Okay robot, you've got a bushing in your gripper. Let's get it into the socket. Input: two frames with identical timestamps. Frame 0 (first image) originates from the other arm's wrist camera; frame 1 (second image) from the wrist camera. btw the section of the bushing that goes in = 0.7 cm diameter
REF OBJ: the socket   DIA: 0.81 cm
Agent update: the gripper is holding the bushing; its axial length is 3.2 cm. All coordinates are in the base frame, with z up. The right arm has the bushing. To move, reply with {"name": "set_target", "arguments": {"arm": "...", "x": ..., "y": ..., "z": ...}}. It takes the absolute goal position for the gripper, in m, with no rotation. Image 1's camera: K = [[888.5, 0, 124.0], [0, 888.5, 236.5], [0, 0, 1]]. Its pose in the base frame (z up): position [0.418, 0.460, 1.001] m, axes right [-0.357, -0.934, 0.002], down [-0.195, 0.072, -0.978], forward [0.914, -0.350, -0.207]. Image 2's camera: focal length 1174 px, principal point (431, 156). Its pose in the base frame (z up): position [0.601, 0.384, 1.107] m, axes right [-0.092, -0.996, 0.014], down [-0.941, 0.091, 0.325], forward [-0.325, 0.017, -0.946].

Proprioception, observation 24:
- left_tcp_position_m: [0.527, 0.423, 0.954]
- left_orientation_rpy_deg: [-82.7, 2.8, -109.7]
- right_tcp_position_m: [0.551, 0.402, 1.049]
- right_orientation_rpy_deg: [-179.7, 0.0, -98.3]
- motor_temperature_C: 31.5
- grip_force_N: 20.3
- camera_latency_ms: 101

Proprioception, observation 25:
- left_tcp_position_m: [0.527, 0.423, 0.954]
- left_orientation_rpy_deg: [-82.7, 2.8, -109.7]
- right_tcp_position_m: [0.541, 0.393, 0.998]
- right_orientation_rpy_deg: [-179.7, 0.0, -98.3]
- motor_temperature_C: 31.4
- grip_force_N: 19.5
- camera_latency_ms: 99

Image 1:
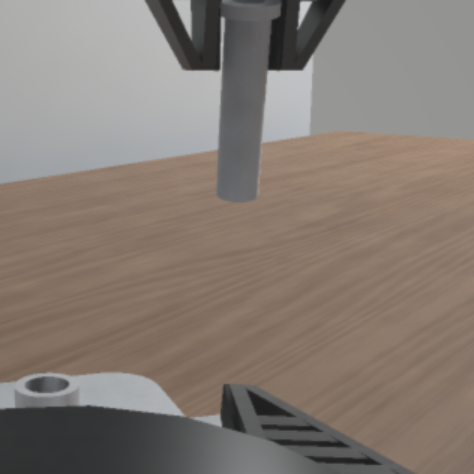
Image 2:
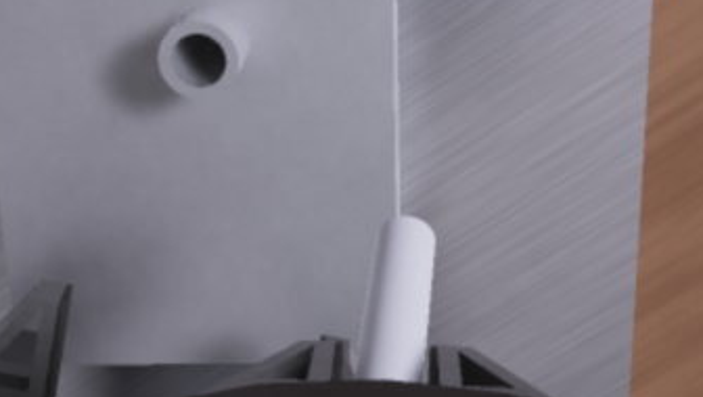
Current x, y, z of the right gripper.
[0.541, 0.393, 0.998]
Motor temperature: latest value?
31.4 C
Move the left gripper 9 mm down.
{"name": "set_target", "arguments": {"arm": "left", "x": 0.527, "y": 0.423, "z": 0.945}}
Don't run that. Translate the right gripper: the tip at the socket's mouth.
{"name": "set_target", "arguments": {"arm": "right", "x": 0.557, "y": 0.422, "z": 0.963}}
